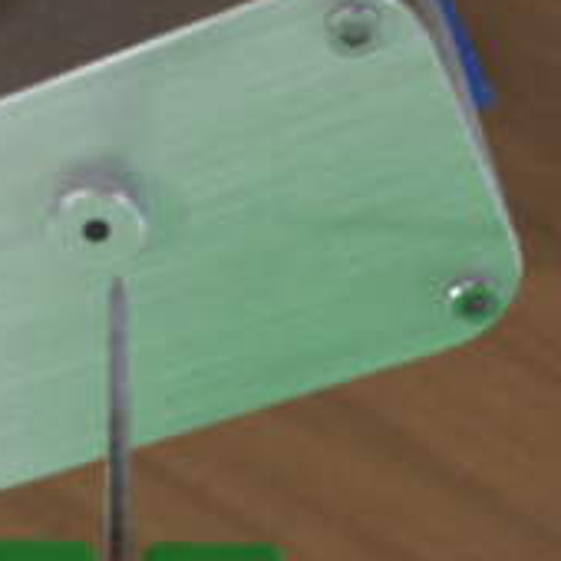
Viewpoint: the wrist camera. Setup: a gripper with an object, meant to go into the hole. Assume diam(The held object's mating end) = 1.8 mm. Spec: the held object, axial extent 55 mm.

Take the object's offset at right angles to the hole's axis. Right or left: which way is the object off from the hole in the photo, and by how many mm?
Right, 2 mm
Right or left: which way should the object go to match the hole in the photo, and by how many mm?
Left, 2 mm
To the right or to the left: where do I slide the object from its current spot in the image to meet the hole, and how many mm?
To the left, 2 mm
